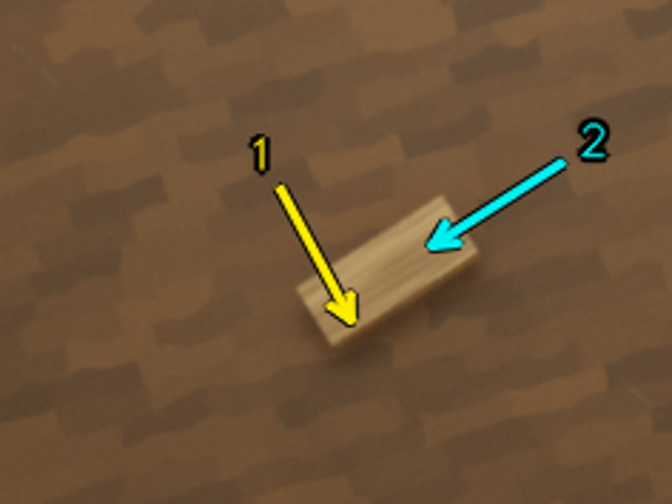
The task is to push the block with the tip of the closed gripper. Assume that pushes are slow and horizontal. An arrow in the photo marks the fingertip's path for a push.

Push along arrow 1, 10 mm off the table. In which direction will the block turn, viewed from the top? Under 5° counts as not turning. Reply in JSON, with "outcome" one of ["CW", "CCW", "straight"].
{"outcome": "CCW"}
